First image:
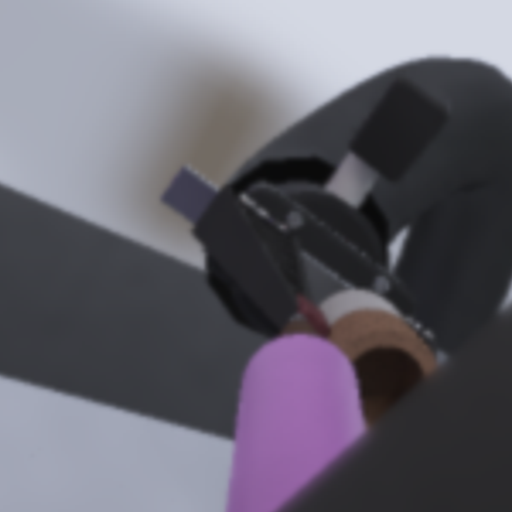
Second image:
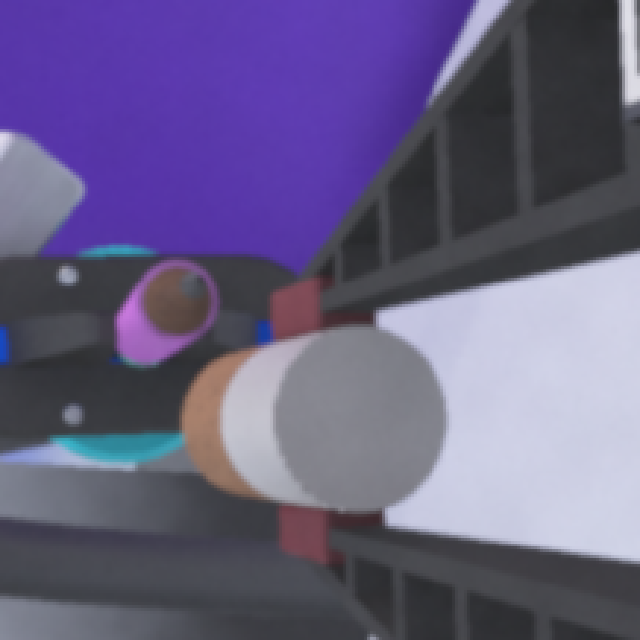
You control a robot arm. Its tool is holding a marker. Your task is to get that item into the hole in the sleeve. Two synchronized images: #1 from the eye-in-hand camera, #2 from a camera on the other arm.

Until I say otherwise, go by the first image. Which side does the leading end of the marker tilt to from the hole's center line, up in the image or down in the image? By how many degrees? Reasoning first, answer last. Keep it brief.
Leading end at [298, 318]
50 mm back along its center line: [300, 439]
If it were straight, that would be at [329, 400]
The difference has a component of 39.5 px down in the image
At about 8.13 px/mm, that's 39.5 / 8.13 = 4.9 mm
Its tail end leans asin(4.9 / 50) = 6° that way, so its leading end points up in the image
Answer: up, 6°
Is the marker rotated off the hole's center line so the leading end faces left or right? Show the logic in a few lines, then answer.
Leading end at [298, 318]
50 mm back along its center line: [300, 439]
If it were straight, that would be at [329, 400]
The difference has a component of 28.6 px left
At about 8.46 px/mm, that's 28.6 / 8.46 = 3.4 mm
Its tail end leans asin(3.4 / 50) = 4° that way, so its leading end points right
Answer: right
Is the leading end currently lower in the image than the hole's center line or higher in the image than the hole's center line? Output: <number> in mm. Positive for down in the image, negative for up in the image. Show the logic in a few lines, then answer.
Leading end at [298, 318], hole at [384, 387]
Gap along the axis ≈ 16.5 mm
Pushed straight in, it lands at [291, 300]
Its miss has a component of 88.9 px up in the image
Scale that way ≈ 5.33 px/mm
Offset = 88.9 / 5.33 = 16.7 mm
Answer: -16.7
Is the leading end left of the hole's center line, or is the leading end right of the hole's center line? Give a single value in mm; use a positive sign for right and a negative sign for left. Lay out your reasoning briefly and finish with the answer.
Leading end at [298, 318], hole at [384, 387]
Gap along the axis ≈ 16.5 mm
Pushed straight in, it lands at [291, 300]
Its miss has a component of 92.8 px left
Scale that way ≈ 5.42 px/mm
Offset = 92.8 / 5.42 = 17.1 mm
Answer: -17.1
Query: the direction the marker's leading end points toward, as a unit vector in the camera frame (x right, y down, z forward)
[-0.04, -0.36, 0.93]
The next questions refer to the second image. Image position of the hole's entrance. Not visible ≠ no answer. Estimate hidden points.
[253, 423]
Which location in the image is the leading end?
[200, 279]
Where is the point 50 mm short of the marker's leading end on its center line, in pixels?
[168, 310]
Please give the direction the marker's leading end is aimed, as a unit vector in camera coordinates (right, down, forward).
[0.21, -0.03, -0.98]
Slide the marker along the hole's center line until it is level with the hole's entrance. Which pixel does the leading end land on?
[227, 265]
